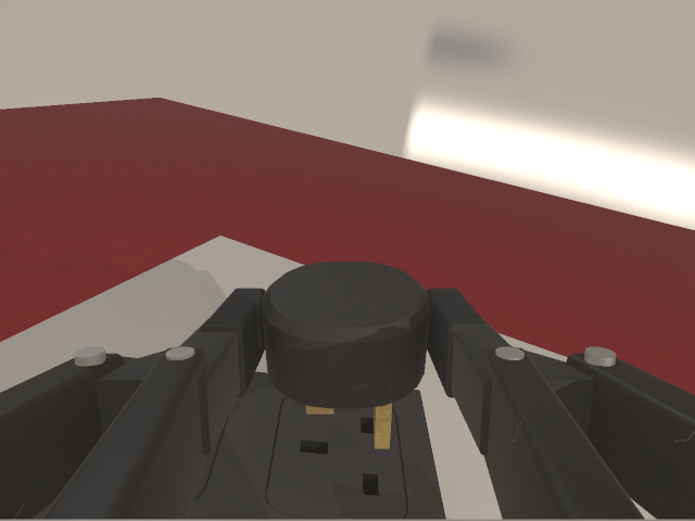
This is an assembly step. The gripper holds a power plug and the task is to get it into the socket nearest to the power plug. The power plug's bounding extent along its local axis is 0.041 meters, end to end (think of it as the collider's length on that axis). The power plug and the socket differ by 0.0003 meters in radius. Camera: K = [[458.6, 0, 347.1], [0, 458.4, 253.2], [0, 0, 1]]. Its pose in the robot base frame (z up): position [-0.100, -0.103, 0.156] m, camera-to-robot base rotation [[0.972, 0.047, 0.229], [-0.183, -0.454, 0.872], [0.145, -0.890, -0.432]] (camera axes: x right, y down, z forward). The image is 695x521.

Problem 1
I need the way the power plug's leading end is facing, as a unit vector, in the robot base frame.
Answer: [0.14, -0.02, -0.99]
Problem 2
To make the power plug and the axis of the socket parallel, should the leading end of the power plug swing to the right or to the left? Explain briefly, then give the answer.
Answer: Leading end at x=346, y=410
30 mm back along its center line: x=346, y=325
If it were straight, that would be at x=362, y=325
The difference has a component of 16.3 px to the left
At about 3.8 px/mm, that's 16.3 / 3.8 = 4.3 mm
Its tail end leans asin(4.3 / 30) = 8° that way, so its leading end points to the right
Answer: left
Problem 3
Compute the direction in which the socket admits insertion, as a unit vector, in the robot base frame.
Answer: [0.00, 0.00, -1.00]
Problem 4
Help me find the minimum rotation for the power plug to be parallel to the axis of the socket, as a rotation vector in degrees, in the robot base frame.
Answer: [1, 8, 0]
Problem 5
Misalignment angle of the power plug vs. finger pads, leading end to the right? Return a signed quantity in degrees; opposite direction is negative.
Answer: 0
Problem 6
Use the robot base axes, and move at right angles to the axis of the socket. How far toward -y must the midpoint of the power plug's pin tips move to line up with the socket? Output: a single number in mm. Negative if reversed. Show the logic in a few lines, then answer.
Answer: Move to the right ≈ 0.0 mm, along [0.95, -0.32, 0.00]
Move away from the viewer ≈ 0.2 mm, along [0.32, 0.95, 0.00]
y: 0.0 × -0.32 + 0.2 × 0.95 = 0.2 mm
Answer: -0.2
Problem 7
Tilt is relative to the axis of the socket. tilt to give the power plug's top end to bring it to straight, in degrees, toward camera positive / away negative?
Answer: -2°
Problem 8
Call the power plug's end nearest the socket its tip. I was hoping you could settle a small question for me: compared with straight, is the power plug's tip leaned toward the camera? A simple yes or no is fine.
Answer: No
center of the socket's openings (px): x=338, y=449
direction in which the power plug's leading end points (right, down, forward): [0.00, 0.90, 0.44]
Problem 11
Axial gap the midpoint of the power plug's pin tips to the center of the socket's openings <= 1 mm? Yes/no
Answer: no
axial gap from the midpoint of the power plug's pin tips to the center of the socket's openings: 16.5 mm
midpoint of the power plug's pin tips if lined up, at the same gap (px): x=346, y=409
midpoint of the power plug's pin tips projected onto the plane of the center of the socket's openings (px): x=338, y=450
